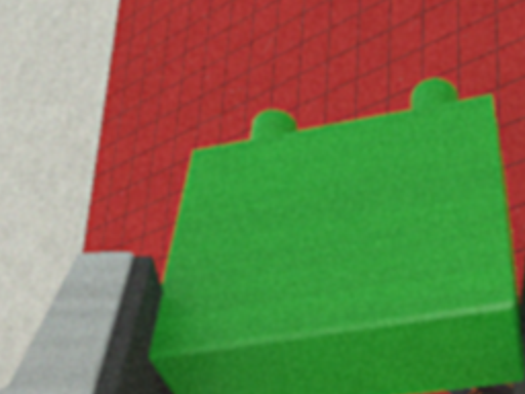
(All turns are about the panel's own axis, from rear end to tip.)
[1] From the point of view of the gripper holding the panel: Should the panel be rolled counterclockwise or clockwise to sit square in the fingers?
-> clockwise
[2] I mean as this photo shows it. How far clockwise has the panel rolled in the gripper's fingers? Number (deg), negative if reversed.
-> -12
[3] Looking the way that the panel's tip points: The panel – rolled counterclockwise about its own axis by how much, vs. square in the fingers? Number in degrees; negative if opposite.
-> 12
